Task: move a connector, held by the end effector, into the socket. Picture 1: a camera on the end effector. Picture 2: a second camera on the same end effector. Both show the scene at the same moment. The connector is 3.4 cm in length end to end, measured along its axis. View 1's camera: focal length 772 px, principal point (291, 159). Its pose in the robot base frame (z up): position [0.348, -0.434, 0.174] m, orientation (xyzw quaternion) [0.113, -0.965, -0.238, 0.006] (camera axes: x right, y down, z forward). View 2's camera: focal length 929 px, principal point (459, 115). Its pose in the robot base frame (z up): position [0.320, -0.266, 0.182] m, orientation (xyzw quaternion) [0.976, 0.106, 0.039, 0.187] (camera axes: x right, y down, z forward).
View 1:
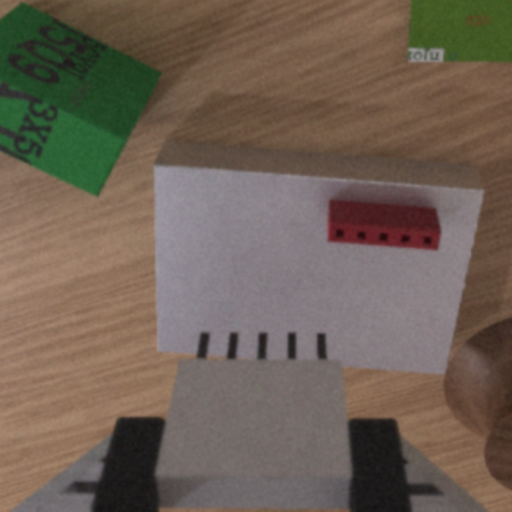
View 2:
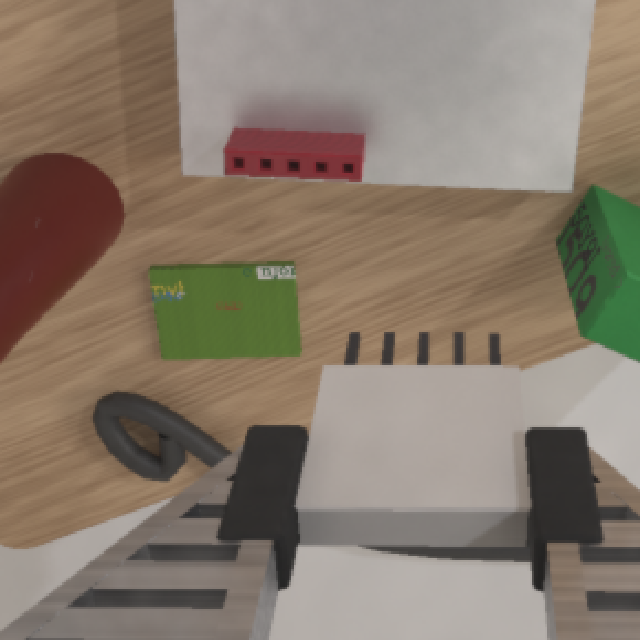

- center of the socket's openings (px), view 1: (384, 237)
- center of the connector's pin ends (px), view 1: (263, 336)
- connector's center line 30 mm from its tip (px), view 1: (255, 469)
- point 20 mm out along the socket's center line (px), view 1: (390, 290)
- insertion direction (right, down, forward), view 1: [0.04, -0.46, 0.89]
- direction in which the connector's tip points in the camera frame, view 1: [0.00, -0.42, 0.91]
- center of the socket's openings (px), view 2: (293, 166)
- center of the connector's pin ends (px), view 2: (424, 336)
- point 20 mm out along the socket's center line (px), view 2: (277, 217)
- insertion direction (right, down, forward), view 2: [-0.04, -0.37, 0.93]
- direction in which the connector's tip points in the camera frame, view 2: [0.00, -0.42, 0.91]
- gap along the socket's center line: 0.0437 m
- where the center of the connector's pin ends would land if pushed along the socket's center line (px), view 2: (424, 199)
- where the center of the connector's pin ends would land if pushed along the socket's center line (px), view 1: (277, 207)
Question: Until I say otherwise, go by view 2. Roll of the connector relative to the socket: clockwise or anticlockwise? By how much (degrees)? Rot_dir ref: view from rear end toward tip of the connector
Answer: anticlockwise, 4°
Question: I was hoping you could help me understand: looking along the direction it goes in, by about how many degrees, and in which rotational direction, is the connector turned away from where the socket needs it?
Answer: 4° counterclockwise
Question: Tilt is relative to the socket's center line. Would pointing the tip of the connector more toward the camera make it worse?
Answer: Yes
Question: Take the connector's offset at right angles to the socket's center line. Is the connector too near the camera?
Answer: No
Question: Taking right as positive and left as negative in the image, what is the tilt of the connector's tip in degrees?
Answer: 2°
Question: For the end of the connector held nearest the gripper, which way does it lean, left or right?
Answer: left
